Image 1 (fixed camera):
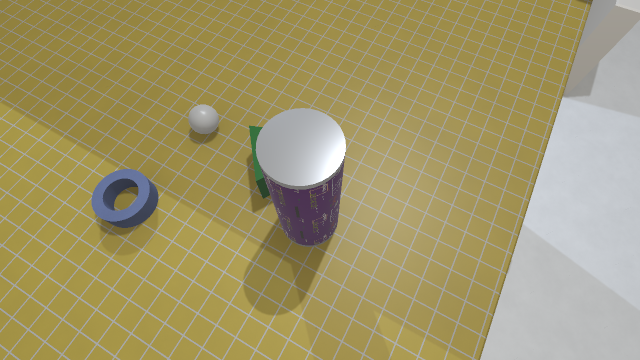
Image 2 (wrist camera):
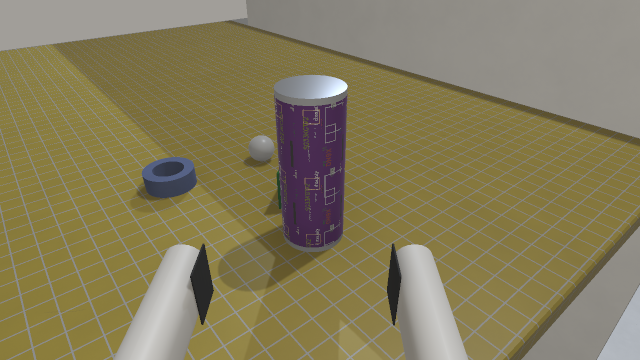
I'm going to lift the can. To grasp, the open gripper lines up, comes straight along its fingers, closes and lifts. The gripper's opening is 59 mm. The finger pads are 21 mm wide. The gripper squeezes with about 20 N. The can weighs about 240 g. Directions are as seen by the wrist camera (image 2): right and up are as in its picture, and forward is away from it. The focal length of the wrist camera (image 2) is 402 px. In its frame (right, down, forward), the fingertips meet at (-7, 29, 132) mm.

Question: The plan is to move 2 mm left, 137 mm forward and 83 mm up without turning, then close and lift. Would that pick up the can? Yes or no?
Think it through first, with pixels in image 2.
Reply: Open fingertips: (263, 99) and (351, 99)
Their height above the table: 133 mm
Way in: clear.
The fingers overlap it by 2 mm from their tips.
They meet a corner or a slope.
That's too steep for friction to hold.
Answer: No

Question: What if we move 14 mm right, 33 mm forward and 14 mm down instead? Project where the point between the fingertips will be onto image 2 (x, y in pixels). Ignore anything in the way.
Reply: (338, 285)

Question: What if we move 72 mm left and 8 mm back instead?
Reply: (62, 273)

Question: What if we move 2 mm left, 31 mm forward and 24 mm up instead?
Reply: (297, 192)
